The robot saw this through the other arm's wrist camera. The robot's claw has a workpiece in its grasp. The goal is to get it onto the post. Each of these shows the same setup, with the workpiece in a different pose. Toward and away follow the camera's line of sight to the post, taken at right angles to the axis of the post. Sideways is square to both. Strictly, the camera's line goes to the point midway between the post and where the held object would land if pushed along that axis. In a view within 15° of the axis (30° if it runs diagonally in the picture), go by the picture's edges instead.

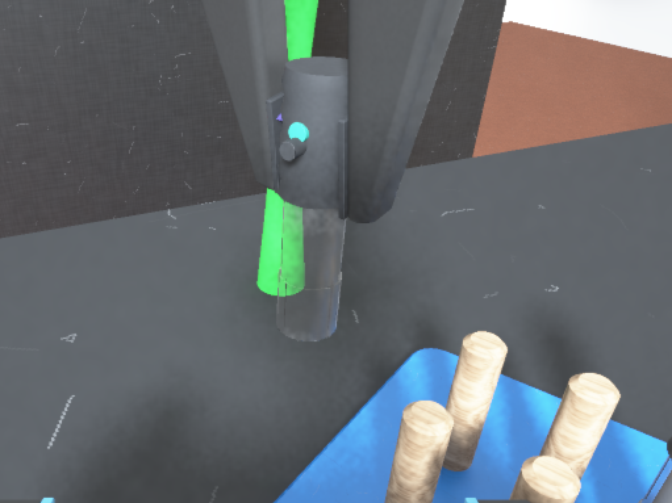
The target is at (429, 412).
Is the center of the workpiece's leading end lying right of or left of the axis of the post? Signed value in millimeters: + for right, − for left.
-26.9
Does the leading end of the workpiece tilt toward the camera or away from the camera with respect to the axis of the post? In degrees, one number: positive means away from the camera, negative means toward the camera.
0
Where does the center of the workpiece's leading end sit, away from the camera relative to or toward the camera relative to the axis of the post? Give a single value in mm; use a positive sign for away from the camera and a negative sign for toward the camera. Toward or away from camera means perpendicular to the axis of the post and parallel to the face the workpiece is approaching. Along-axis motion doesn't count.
22.0

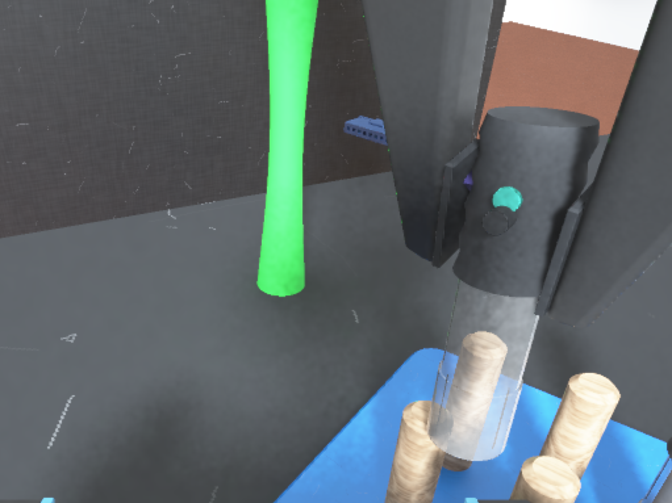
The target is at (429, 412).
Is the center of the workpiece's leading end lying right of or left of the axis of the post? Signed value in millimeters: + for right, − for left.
7.0
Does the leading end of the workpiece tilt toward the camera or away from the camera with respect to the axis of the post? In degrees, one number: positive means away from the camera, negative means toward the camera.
-6
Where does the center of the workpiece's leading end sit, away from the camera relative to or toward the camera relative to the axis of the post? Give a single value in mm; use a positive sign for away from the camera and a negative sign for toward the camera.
-4.2

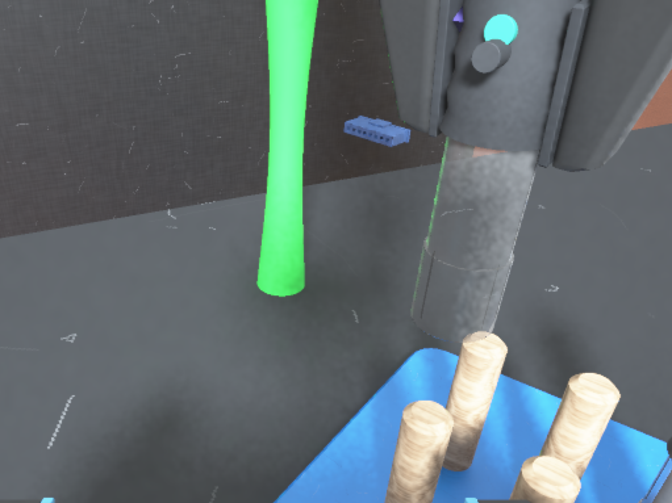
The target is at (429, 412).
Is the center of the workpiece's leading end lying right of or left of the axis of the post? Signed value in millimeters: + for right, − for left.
0.0
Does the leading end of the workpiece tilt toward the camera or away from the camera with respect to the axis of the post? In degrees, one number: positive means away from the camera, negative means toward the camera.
0
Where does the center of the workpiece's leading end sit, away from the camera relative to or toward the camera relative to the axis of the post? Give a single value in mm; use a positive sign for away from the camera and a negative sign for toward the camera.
0.0

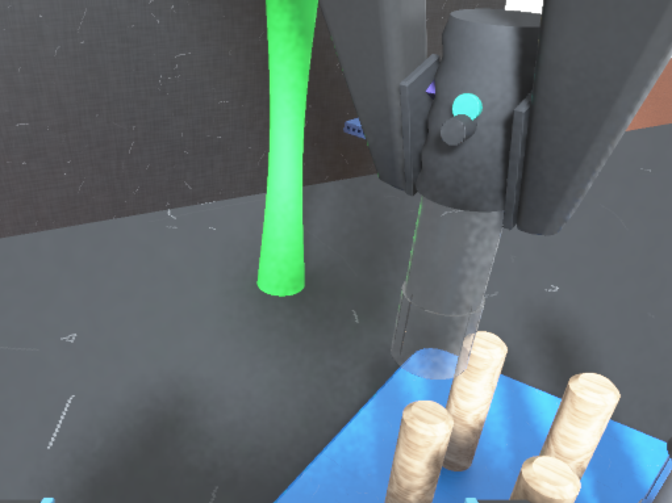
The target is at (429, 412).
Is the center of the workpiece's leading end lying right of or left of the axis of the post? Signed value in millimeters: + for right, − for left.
-2.3
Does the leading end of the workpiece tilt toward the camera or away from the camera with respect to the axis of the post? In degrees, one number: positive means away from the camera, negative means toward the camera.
0
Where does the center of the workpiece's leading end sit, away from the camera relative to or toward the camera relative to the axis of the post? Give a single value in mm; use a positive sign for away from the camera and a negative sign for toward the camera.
1.1

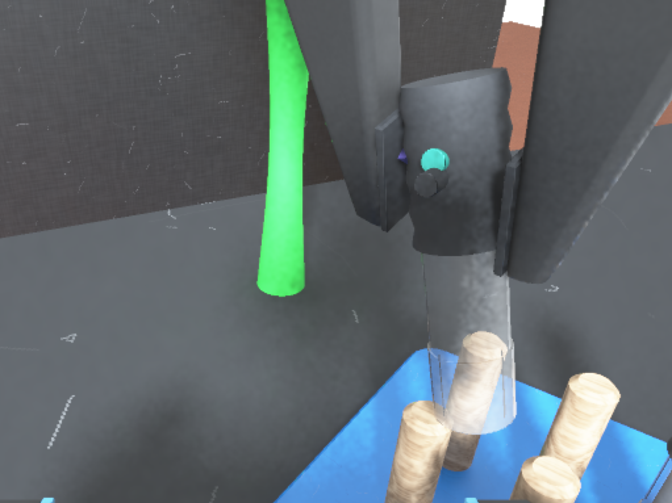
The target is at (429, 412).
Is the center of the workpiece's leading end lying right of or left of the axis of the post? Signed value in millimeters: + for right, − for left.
7.3
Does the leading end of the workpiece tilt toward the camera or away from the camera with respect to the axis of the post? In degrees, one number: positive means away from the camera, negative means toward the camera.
-6
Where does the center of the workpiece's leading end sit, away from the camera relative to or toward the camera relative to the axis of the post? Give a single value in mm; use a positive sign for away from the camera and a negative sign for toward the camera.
-3.7

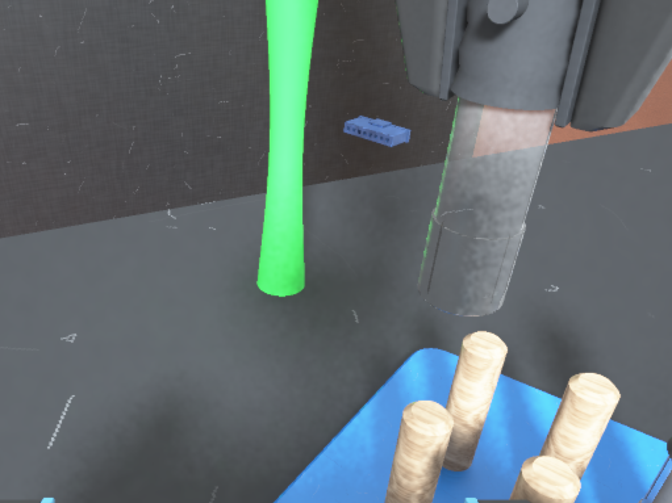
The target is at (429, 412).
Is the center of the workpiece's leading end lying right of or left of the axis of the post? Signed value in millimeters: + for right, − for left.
0.3
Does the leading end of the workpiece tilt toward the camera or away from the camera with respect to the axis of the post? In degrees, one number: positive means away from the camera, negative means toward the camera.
0
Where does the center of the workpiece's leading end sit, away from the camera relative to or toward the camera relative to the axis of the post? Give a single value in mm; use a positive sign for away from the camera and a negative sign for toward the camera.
-0.1

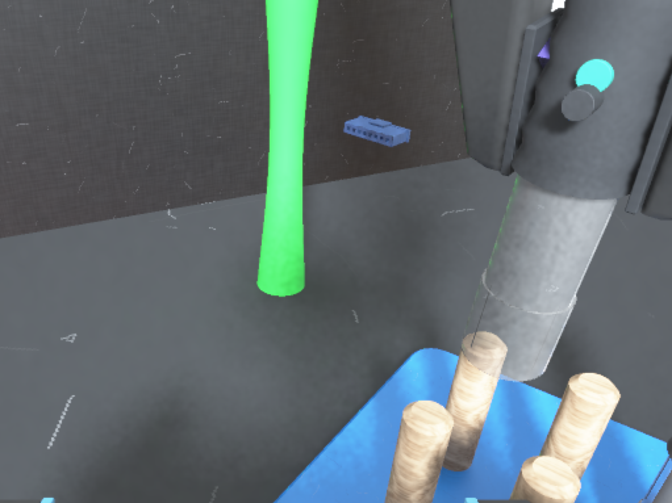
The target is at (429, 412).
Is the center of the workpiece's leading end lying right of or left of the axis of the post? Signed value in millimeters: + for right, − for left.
9.1
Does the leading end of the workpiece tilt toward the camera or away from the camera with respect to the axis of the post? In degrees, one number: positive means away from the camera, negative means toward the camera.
2
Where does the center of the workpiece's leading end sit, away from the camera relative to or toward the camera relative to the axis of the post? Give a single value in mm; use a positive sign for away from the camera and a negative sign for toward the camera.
-2.0

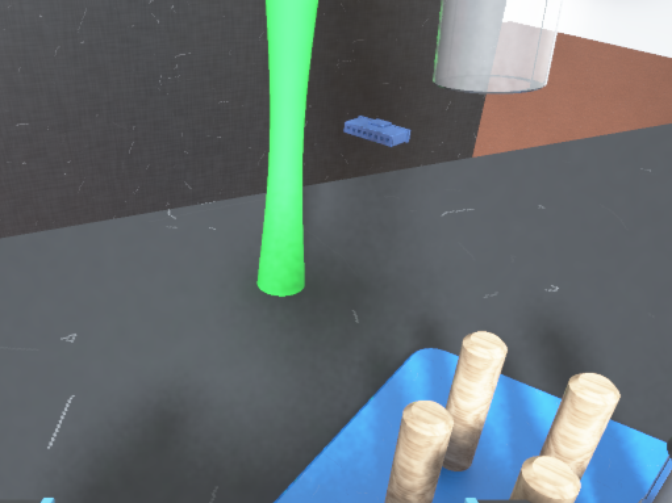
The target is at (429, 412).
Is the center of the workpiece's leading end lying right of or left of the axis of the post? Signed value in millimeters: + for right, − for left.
-2.3
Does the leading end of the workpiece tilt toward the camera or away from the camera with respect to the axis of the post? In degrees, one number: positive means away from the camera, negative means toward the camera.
-3
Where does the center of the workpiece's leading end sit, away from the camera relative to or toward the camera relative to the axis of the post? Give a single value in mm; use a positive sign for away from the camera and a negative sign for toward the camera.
-5.2
